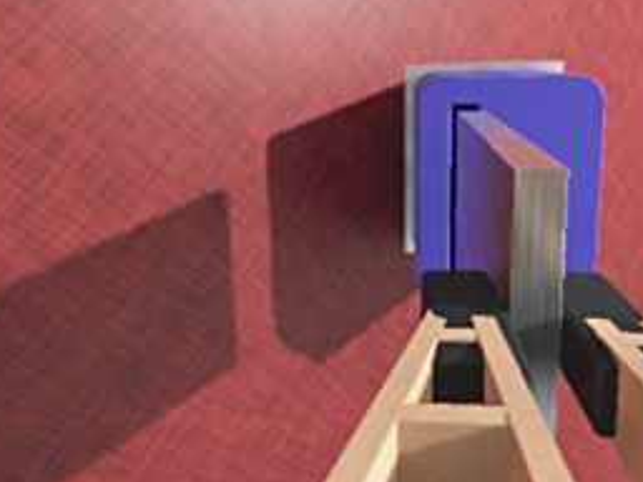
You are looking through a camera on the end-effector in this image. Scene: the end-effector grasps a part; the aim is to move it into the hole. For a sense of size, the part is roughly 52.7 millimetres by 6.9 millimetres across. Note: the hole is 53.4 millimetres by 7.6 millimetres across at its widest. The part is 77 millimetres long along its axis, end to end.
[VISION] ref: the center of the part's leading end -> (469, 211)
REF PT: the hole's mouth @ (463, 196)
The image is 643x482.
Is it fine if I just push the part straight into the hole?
Yes. It's lined up and straight, so slide it straight in.
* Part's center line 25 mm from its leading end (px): (482, 240)
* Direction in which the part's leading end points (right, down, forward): [0.12, -0.19, 0.97]
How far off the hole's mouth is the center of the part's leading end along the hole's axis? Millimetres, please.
Can't tell exactly from nearly end-on: probably 5 to 24 mm. A look from the side would help.
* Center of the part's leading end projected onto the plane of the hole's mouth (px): (463, 196)
